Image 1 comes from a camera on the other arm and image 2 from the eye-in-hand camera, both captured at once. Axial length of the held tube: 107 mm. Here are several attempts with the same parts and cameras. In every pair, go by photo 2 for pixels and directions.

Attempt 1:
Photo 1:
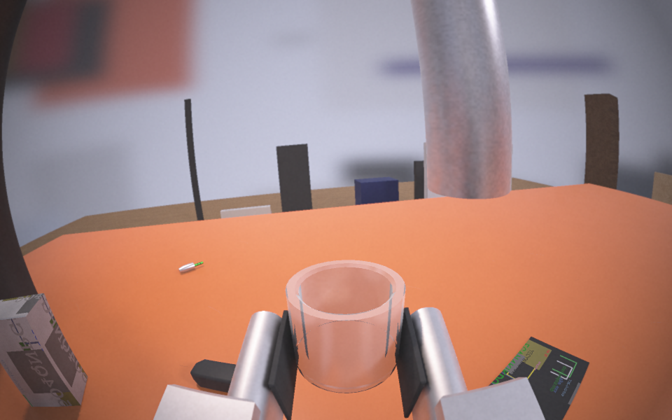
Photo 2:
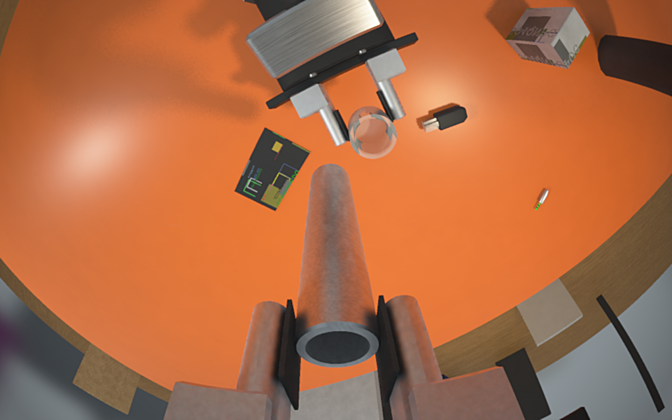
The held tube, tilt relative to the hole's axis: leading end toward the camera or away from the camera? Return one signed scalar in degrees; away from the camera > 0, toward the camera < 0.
4.6
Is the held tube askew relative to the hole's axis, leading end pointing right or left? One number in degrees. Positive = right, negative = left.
-2.5
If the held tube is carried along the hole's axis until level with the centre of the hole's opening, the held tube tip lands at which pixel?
(330, 165)
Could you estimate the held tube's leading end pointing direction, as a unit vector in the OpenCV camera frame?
[-0.04, -0.48, 0.87]

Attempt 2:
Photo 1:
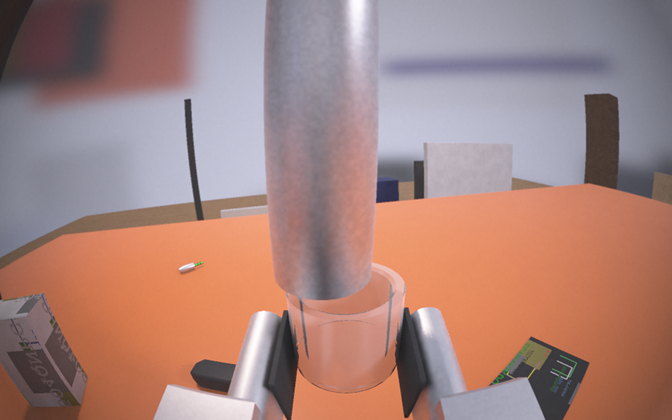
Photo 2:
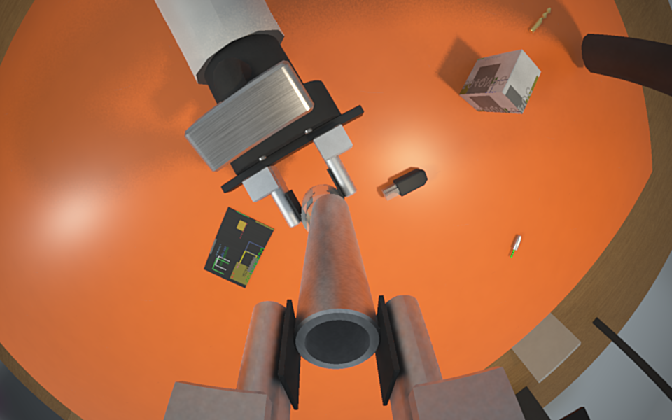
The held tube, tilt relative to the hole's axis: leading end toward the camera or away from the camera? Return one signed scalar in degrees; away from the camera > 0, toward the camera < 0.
3.0
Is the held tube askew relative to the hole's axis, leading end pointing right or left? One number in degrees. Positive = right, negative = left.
3.4
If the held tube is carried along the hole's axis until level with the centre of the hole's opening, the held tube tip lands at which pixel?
(329, 208)
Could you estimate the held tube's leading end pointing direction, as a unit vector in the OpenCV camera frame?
[-0.03, -0.31, 0.95]

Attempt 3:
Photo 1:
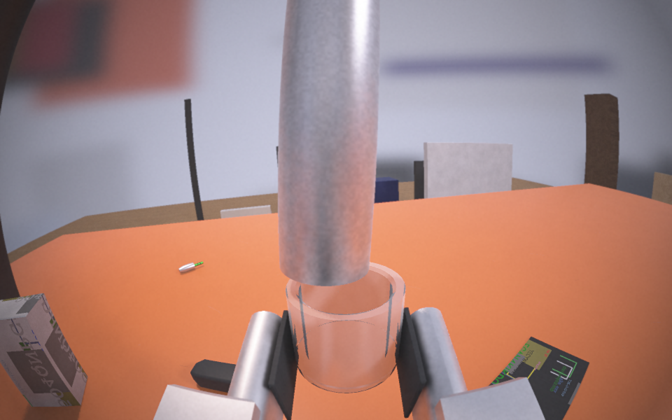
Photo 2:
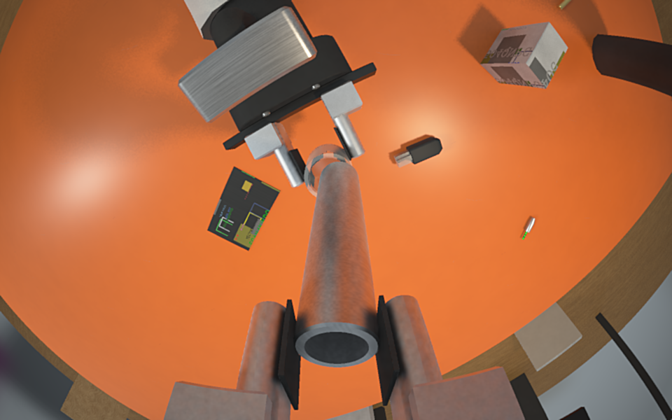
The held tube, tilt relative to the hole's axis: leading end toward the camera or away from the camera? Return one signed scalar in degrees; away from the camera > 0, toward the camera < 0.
-2.6
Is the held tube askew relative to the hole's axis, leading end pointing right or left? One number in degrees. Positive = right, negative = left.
3.1
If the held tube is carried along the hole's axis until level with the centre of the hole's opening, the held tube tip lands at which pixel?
(338, 177)
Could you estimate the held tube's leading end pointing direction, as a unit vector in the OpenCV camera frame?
[0.02, -0.50, 0.87]

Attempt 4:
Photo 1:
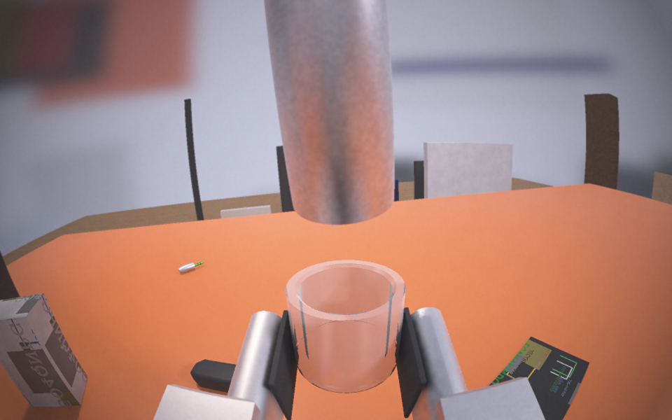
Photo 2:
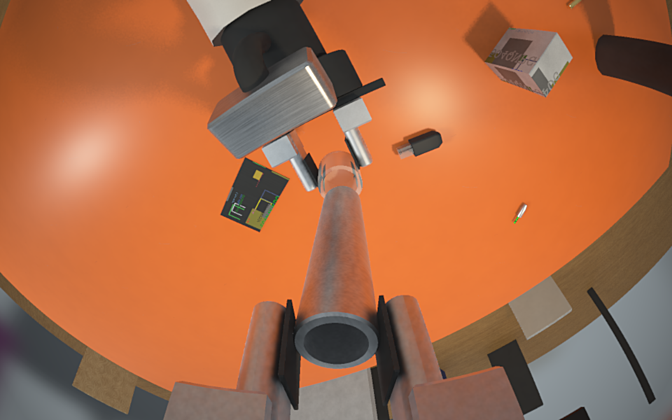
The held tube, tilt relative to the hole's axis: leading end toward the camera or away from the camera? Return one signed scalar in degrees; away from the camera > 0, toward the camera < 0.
15.3
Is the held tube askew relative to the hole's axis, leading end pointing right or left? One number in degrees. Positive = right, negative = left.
2.6
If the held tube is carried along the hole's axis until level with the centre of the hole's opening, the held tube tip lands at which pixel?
(340, 185)
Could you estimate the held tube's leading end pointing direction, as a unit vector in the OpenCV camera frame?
[0.03, -0.35, 0.93]

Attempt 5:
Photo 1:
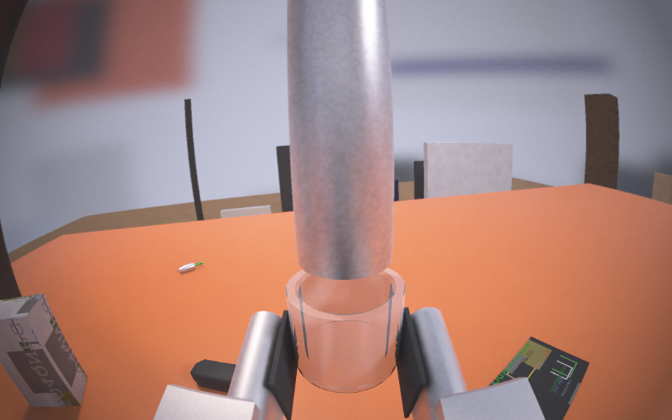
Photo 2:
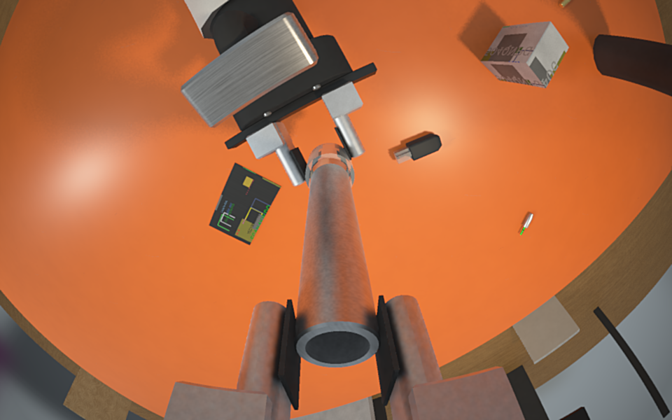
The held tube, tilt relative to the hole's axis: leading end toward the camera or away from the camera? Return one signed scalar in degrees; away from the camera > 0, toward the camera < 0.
0.0
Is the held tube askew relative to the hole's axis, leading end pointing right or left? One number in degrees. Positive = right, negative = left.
0.0
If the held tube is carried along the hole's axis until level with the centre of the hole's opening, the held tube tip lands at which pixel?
(330, 177)
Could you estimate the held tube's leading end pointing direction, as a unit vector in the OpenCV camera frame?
[-0.04, -0.48, 0.87]
